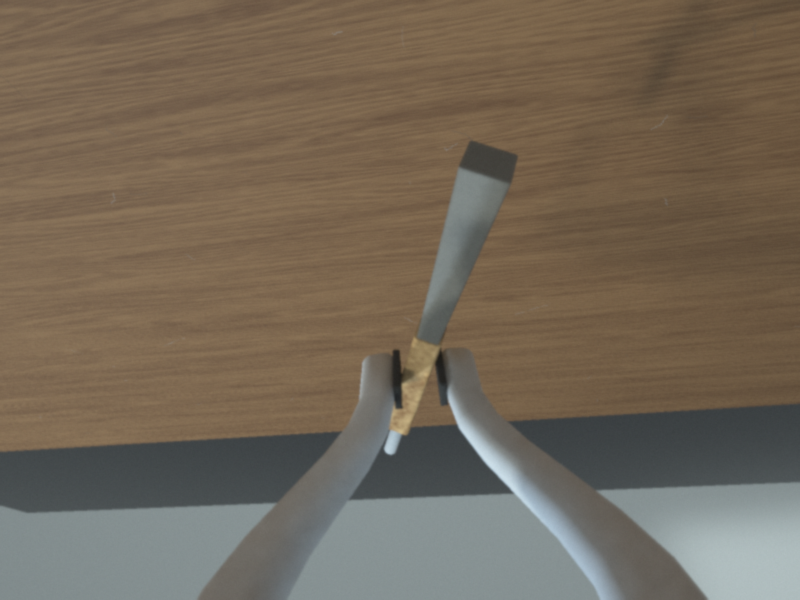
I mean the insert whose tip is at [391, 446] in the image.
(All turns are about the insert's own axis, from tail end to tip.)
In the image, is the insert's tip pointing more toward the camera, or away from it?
Away
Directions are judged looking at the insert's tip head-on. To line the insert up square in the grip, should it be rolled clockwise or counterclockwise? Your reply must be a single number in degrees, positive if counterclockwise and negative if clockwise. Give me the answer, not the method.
-18
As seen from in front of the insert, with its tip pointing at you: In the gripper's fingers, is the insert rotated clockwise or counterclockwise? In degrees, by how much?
Counterclockwise, 18°
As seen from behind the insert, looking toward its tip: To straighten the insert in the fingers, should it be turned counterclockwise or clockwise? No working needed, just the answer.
Counterclockwise
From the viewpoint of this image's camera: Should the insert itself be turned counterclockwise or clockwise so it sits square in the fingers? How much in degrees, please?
Counterclockwise, 18°
